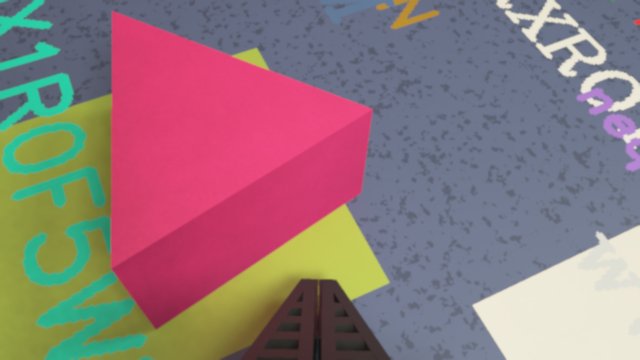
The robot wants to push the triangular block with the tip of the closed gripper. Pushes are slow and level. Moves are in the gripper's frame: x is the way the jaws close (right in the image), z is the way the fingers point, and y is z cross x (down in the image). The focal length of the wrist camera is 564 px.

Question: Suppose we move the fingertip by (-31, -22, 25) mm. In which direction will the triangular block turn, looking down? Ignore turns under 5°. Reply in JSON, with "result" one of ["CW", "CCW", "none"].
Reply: {"result": "none"}
